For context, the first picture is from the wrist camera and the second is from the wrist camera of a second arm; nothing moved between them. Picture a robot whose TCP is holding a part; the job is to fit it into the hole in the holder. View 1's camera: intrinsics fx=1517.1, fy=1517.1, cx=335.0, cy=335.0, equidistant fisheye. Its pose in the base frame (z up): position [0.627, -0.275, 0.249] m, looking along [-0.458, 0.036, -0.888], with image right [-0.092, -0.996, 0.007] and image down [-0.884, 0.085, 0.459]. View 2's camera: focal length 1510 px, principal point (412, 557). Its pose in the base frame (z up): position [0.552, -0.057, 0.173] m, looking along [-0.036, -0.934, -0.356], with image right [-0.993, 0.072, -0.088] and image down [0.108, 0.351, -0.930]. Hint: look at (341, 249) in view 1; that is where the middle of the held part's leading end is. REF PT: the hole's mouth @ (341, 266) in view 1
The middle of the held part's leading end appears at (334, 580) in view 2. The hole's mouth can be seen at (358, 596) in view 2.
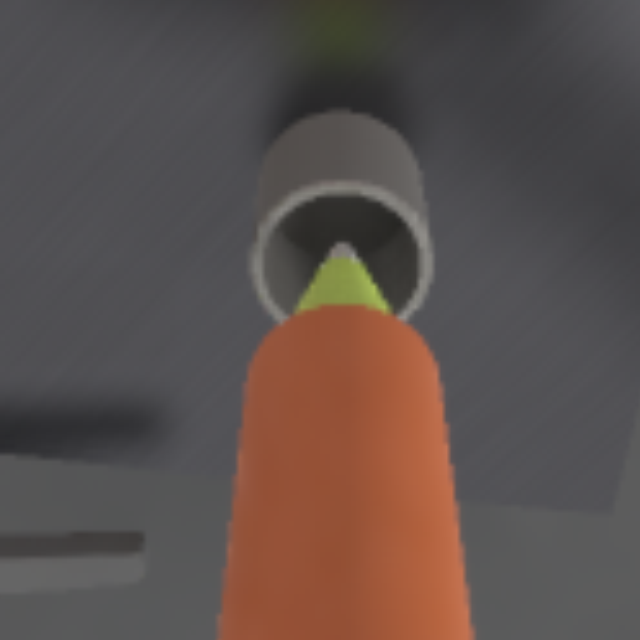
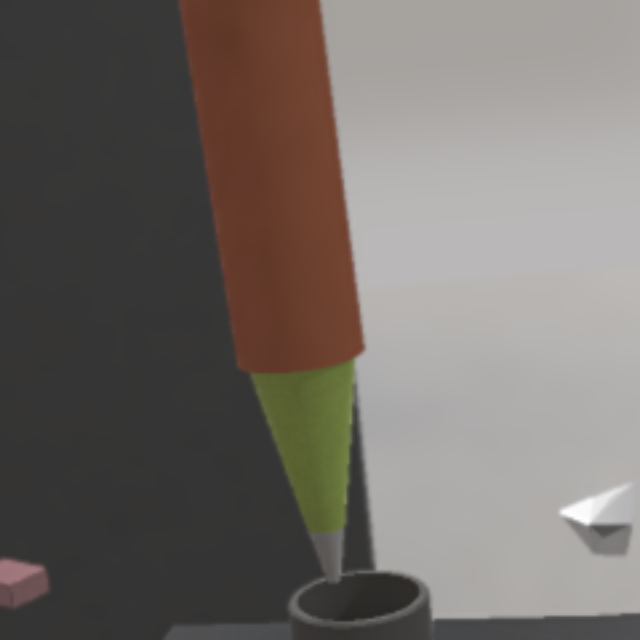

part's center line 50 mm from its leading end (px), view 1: (343, 472)
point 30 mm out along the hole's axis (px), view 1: (345, 391)
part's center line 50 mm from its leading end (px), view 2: (286, 252)
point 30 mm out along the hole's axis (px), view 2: (337, 406)
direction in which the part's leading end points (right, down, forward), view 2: [0.11, 0.92, 0.36]
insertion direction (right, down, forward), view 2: [0.09, 0.93, 0.36]
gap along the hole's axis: 2.8 mm
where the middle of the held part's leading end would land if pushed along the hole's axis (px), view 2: (336, 597)
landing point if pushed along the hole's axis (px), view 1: (341, 239)
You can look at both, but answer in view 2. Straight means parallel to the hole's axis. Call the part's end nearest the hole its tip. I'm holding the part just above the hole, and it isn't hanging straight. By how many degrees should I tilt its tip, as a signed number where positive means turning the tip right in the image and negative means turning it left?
-1.6°
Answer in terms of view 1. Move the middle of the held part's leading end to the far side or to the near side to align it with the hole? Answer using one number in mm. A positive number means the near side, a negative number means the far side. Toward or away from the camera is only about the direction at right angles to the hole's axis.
-3.5
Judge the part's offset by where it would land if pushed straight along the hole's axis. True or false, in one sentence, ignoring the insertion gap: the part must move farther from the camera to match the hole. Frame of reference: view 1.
True, it must move farther from the camera.
